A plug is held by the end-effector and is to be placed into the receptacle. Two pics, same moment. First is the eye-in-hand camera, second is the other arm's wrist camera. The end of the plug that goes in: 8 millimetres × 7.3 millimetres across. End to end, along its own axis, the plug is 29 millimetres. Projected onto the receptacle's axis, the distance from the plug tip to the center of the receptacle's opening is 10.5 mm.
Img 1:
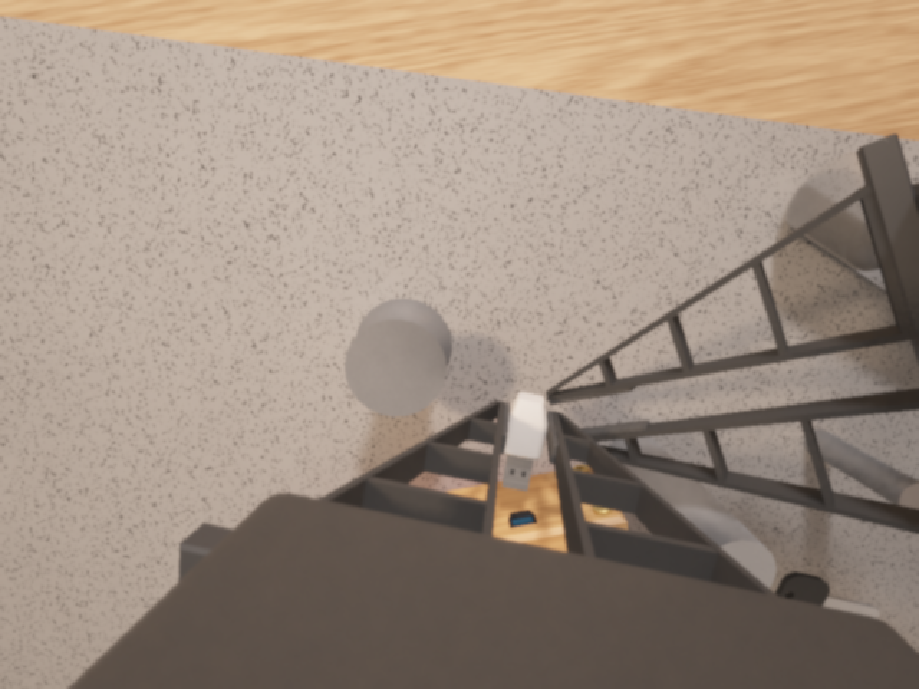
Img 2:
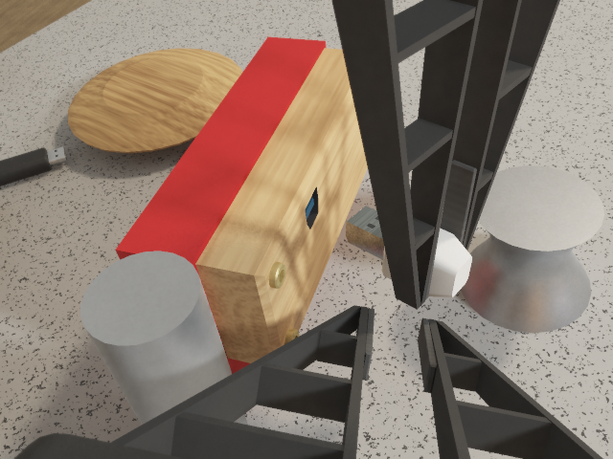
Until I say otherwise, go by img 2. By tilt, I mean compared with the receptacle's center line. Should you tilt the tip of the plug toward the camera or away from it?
toward
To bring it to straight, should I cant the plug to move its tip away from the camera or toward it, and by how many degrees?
Tip toward the camera, 13°
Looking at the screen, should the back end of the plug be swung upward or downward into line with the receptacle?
upward
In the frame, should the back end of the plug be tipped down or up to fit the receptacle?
up
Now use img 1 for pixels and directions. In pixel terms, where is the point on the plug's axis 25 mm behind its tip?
[528, 410]
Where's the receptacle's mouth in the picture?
[521, 518]
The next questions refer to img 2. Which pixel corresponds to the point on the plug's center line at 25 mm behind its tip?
[445, 268]
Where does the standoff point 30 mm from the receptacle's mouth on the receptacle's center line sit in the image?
[434, 228]
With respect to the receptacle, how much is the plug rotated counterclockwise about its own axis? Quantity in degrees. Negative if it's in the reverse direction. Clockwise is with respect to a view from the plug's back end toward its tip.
-9
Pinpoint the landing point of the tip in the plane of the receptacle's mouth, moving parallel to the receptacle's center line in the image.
[314, 218]
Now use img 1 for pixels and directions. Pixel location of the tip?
[514, 484]
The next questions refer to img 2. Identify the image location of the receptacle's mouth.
[312, 209]
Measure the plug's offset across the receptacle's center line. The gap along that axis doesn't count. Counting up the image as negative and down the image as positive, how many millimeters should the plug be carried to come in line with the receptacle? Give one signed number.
-2.0 mm
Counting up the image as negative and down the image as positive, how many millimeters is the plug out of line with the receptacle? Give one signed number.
+2.0 mm
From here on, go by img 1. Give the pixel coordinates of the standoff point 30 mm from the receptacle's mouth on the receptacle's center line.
[506, 432]
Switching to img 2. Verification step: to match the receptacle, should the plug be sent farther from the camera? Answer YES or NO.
NO
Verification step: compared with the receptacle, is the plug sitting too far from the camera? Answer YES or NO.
YES
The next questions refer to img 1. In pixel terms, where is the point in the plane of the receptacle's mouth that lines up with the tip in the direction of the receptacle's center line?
[519, 512]
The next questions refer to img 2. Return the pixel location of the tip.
[354, 224]
